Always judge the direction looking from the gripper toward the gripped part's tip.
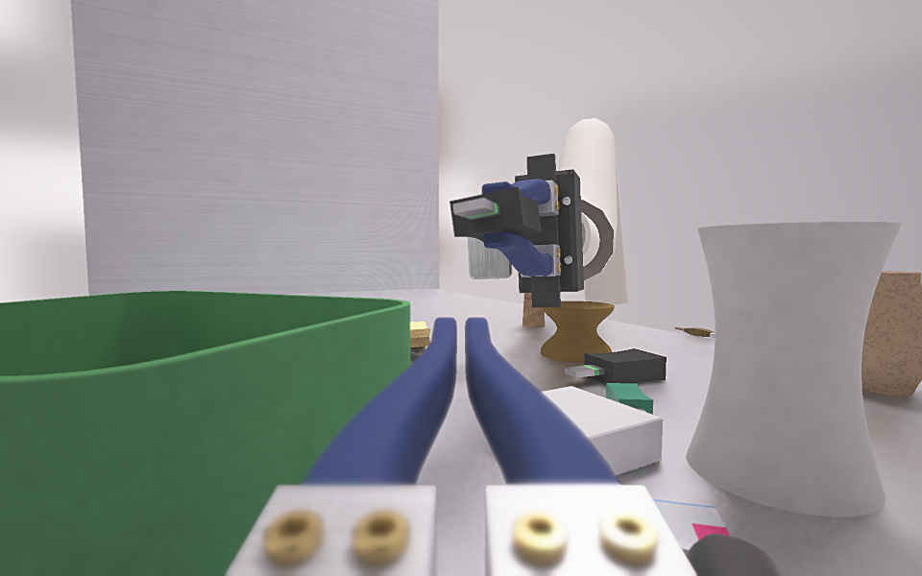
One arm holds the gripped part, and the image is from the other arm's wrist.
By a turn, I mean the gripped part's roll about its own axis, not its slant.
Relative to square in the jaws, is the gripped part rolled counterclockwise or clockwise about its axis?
clockwise

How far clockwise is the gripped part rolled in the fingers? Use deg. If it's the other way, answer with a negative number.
6
